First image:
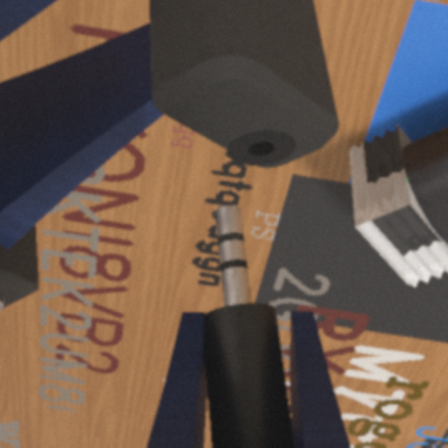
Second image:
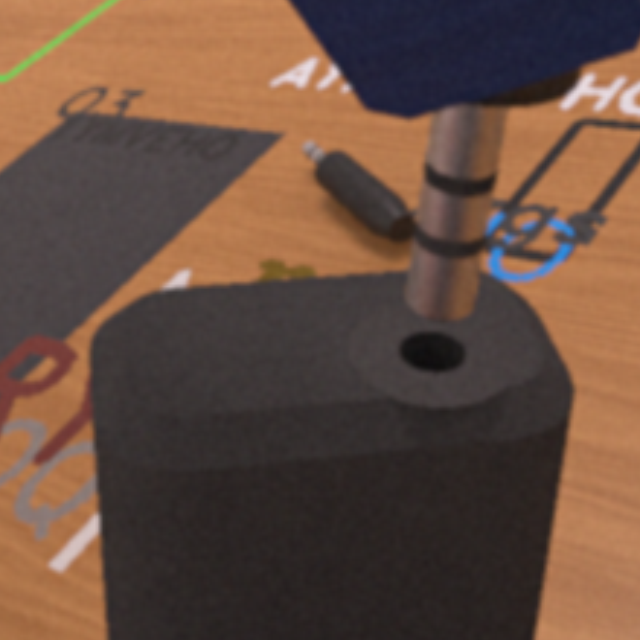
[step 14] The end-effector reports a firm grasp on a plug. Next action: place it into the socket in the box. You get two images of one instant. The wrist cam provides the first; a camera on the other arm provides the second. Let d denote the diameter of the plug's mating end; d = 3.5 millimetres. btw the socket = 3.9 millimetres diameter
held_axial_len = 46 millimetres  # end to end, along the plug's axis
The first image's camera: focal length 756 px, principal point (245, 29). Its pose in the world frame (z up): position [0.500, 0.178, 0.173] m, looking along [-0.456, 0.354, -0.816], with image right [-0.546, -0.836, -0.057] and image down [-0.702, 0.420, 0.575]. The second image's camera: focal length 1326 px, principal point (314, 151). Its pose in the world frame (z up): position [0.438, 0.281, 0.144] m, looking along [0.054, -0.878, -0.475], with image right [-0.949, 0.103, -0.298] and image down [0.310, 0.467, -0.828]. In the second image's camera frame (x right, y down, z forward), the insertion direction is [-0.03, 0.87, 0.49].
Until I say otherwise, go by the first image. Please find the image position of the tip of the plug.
(227, 207)

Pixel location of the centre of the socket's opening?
(261, 148)

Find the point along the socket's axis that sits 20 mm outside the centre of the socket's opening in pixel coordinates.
(280, 292)

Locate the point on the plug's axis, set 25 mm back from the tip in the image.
(249, 412)

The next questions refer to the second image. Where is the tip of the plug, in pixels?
(438, 307)

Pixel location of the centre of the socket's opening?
(432, 352)

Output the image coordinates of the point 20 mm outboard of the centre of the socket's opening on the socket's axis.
(461, 30)

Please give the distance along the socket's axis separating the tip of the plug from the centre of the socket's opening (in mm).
7.3 mm

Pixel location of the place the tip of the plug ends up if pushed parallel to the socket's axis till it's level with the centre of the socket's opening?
(428, 418)

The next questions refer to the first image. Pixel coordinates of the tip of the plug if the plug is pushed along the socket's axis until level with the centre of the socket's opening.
(222, 159)

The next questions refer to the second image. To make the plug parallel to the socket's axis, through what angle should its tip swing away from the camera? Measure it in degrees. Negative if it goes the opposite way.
0

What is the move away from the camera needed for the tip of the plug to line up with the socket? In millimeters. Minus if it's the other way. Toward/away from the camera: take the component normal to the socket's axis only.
+5.7

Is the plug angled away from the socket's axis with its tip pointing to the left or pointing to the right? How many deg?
Left, 3°

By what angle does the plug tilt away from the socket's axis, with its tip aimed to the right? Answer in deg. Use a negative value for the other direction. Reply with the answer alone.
-3
